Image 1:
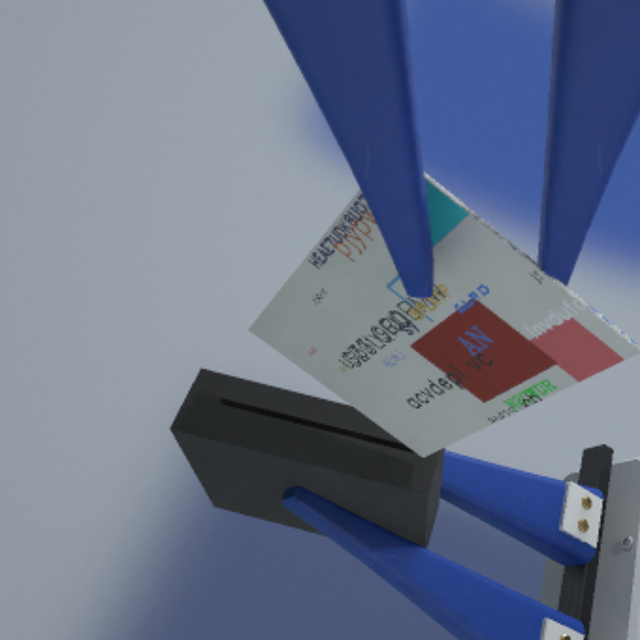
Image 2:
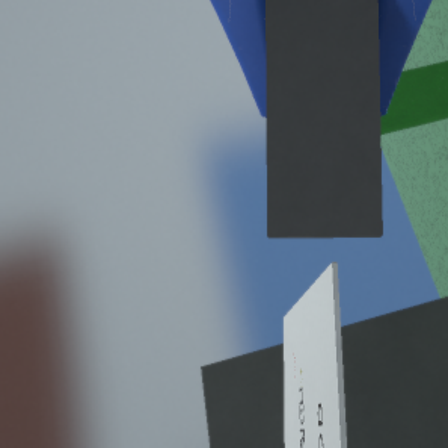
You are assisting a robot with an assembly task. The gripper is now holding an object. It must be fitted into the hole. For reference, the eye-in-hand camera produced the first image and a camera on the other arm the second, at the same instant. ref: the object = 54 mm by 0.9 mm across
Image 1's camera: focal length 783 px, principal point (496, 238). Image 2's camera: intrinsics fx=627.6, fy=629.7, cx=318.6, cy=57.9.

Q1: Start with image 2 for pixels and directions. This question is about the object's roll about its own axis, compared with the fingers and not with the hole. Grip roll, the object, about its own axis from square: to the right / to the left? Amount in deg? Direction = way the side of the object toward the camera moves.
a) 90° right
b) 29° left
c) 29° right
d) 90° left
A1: c

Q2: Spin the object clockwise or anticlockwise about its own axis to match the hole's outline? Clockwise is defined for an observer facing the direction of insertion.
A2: anticlockwise

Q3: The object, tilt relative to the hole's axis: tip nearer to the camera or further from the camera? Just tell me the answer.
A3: further

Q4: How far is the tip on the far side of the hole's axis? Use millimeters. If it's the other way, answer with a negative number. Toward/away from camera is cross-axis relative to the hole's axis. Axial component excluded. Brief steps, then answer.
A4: Image 2: tip at (305, 294), hole at (318, 206)
Image 1: tip at (338, 394), hole at (319, 425)
Let g be the gap along the axis, d the offset away from image 2's camera, and s the offset to the right in image 2
s ≈ -2.8 mm
In image 2 it looks 16.7 mm out along the axis: 0.99 g - 0.15 d = 16.7
In image 1 it looks 6.0 mm across the axis (right is positive): -0.85 d - 0.53 s = 6.0
Solving: g = 16.1 mm, d = -5.3 mm
Answer: -5.3
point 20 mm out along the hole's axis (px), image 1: (311, 391)
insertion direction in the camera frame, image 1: [-0.09, 0.61, 0.79]
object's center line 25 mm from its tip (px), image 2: (309, 443)
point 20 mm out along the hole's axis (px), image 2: (319, 306)
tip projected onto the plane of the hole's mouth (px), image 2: (304, 210)
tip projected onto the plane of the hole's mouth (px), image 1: (342, 421)

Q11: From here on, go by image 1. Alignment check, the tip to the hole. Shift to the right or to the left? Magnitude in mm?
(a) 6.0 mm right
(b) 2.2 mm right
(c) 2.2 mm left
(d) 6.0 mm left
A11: d

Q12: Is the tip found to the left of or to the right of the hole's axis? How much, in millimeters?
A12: right, 6.0 mm
